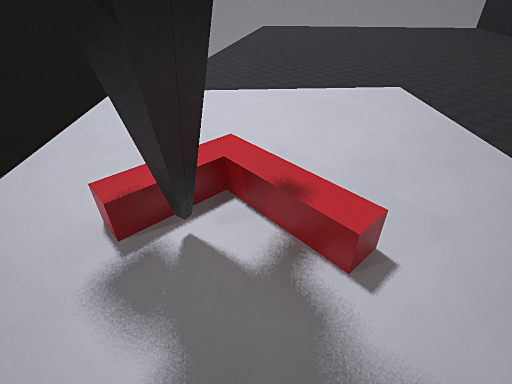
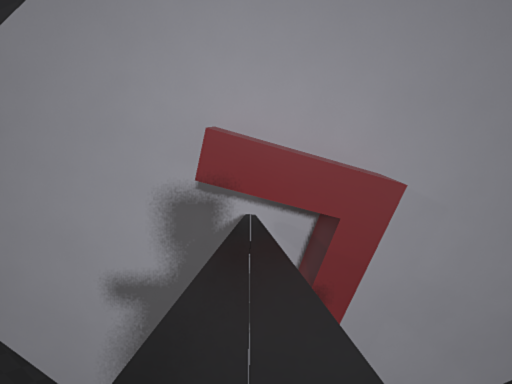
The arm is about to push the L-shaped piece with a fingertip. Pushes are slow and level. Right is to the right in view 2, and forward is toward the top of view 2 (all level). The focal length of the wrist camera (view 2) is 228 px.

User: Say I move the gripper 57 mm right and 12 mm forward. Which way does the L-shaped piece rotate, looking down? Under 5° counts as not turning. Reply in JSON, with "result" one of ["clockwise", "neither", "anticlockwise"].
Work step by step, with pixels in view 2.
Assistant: The push goes from (250, 219) to (344, 200).
In view 2, it goes mostly right.
The center of mass is at (310, 234).
The push's line passes above the center of mass.
Pushing right, above the center of mass, turns it clockwise.
Answer: {"result": "clockwise"}
